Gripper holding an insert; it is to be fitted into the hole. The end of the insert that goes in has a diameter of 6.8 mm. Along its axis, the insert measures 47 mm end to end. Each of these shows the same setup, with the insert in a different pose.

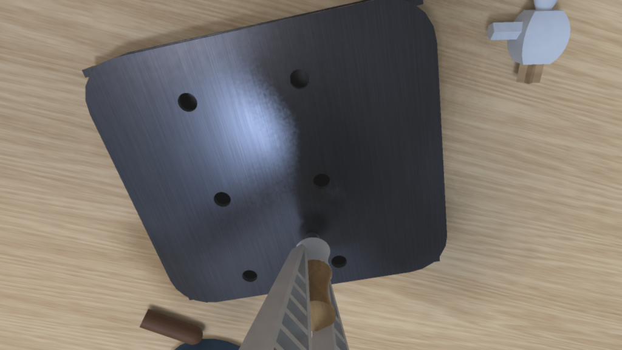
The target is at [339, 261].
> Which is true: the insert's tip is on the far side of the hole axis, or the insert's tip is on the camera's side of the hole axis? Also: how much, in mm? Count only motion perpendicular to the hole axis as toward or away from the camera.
16 mm to the camera's side
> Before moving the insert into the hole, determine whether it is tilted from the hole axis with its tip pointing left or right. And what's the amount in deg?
1° left
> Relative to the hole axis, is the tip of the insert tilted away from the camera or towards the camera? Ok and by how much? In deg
1° towards
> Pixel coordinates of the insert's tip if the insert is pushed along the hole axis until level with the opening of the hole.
[312, 236]

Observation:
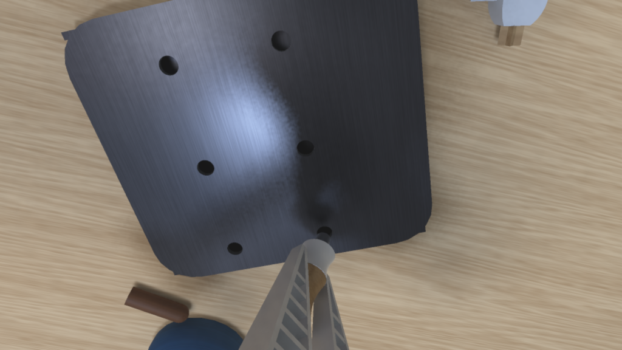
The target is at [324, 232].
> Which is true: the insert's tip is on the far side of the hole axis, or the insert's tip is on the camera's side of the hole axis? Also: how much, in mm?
3 mm to the camera's side
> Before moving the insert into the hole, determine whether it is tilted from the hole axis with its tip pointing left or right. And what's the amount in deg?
18° right
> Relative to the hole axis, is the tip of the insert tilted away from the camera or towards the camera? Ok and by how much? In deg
5° towards
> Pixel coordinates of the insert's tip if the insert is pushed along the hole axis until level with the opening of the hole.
[323, 228]

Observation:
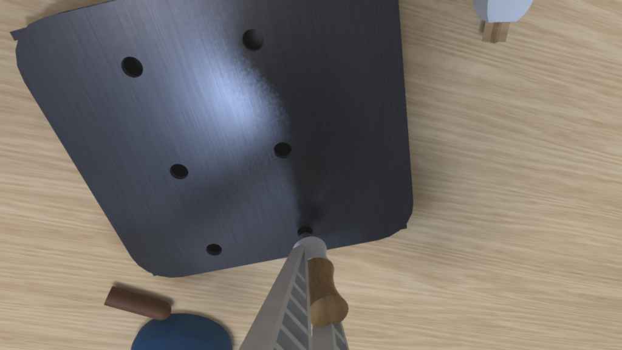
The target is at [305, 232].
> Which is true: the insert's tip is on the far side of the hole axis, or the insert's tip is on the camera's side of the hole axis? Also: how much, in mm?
0 mm
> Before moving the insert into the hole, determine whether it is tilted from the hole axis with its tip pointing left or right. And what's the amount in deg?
8° left
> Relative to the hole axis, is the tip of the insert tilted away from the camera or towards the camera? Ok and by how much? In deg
5° away
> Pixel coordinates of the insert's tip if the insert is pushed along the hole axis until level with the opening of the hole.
[305, 232]

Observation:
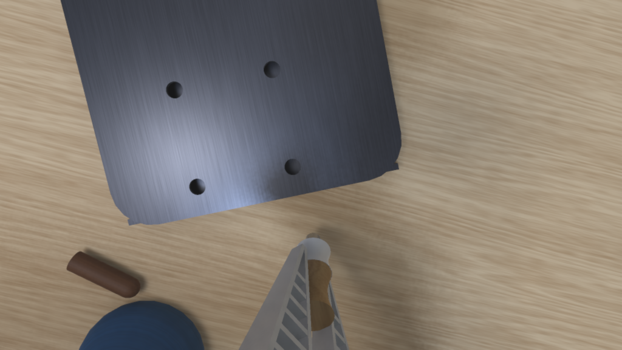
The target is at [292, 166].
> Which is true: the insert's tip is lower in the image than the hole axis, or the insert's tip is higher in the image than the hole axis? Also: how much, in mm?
34 mm lower
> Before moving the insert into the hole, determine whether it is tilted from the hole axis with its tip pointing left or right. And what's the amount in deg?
1° right
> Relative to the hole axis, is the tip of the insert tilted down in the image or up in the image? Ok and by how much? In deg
22° up
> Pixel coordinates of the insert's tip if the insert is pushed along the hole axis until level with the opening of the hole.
[312, 237]

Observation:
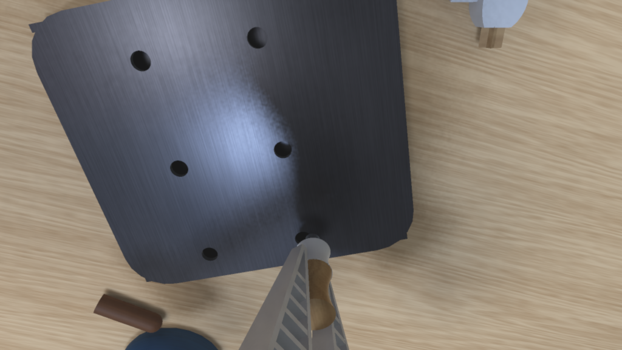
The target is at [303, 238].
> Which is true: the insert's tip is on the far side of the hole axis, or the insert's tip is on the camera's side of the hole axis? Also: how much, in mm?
0 mm
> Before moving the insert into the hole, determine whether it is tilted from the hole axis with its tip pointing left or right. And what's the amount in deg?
1° right
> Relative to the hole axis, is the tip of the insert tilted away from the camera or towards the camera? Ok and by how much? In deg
1° towards
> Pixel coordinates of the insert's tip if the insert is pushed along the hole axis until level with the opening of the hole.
[312, 238]

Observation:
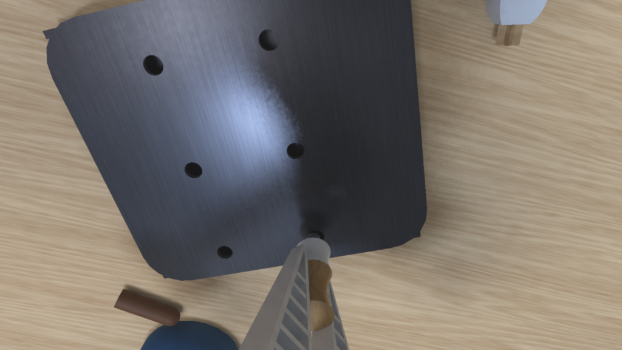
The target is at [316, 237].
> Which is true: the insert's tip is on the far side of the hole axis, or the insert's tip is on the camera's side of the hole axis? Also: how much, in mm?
1 mm to the camera's side
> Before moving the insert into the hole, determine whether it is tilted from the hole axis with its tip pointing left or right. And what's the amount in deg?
0°
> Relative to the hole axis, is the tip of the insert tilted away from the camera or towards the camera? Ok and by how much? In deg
0°
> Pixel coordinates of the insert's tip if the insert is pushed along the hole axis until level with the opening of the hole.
[312, 236]

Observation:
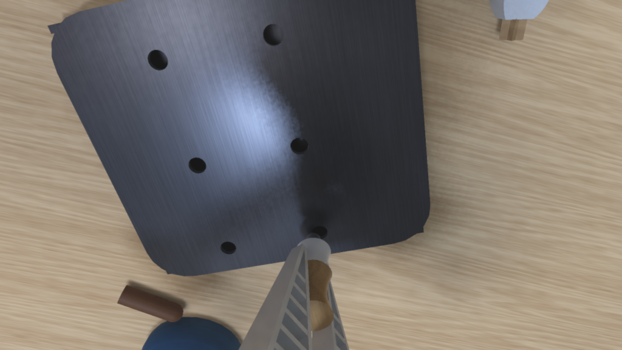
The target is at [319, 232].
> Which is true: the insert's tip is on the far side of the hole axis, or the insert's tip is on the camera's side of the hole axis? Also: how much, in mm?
1 mm to the far side
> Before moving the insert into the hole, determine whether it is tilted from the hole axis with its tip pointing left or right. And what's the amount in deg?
1° right
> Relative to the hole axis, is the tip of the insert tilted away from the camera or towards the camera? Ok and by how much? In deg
0°
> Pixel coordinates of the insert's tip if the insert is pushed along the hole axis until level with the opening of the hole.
[313, 234]
